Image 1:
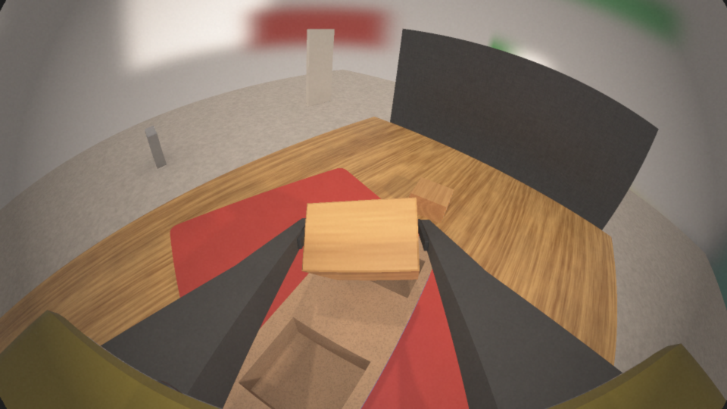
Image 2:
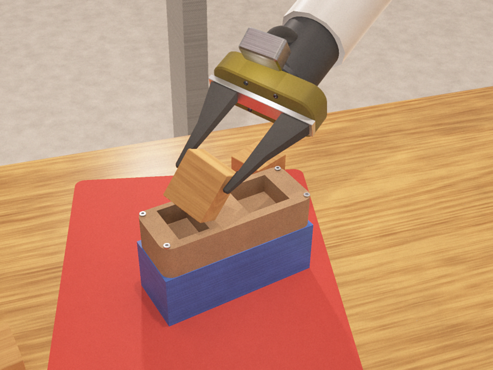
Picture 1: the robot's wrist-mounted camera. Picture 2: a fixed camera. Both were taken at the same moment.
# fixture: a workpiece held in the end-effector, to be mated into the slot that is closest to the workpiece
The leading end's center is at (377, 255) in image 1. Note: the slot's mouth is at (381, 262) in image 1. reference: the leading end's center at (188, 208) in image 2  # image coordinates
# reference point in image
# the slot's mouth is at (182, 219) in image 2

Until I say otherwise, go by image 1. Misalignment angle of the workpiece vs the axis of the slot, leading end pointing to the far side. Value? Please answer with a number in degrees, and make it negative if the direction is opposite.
33

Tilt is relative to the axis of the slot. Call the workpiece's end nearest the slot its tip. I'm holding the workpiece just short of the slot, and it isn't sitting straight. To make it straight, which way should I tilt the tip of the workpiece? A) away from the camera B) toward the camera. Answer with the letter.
B

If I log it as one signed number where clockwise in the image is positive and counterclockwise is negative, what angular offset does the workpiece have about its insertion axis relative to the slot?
-26°

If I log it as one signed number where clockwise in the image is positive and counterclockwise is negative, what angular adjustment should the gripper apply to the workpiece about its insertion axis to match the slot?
26°

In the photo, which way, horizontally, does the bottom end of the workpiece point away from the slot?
Right

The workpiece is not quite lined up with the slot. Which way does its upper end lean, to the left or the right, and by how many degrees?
To the left, 9°

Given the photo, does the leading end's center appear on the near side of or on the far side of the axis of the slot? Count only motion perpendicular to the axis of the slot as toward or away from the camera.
Near side

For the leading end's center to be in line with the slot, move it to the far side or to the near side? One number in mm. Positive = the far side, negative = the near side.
5.4
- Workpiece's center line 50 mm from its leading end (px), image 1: (359, 235)
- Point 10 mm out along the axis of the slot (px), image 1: (383, 252)
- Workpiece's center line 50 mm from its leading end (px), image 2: (214, 163)
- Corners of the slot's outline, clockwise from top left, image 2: (156, 210), (185, 200), (209, 228), (179, 239)
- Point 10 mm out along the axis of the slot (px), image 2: (182, 211)
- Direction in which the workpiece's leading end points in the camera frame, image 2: [-0.49, 0.84, 0.26]
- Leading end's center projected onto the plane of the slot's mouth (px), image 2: (189, 218)
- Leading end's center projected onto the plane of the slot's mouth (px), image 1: (374, 268)
